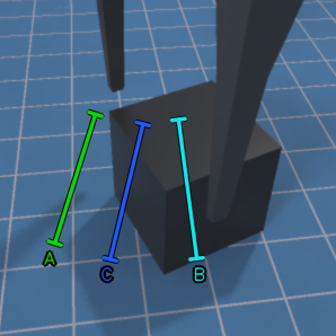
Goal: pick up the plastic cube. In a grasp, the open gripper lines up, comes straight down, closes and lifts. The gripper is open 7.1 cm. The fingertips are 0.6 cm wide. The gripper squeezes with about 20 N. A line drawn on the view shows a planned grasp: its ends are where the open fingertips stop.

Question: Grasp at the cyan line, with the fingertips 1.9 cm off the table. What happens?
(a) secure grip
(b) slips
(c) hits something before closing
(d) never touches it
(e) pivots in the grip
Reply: a
